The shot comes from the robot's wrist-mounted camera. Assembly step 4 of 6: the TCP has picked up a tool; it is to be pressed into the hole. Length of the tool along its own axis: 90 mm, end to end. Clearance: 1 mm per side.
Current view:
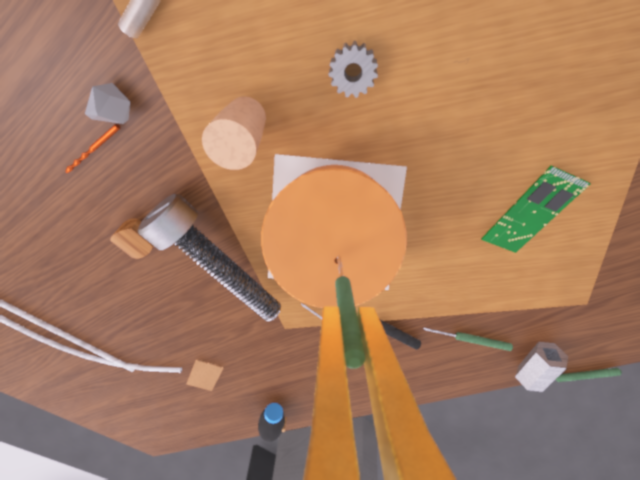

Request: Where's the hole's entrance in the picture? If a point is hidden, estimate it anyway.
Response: [337, 260]

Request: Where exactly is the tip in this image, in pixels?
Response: [338, 255]

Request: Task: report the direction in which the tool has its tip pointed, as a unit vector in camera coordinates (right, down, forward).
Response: [0.00, -0.33, 0.94]

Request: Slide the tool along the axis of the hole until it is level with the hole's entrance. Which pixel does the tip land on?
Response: [338, 255]

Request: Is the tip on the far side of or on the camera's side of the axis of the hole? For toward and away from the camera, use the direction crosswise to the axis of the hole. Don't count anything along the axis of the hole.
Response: Camera's side

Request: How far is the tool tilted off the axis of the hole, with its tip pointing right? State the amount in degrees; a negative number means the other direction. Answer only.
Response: -3

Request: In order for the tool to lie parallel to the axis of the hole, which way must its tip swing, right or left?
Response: Right

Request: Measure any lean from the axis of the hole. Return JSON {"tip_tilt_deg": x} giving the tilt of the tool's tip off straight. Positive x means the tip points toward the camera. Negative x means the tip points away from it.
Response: {"tip_tilt_deg": 5}

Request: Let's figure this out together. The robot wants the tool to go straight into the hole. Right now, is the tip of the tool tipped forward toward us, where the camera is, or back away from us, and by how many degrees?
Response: Forward toward us, 5 degrees.
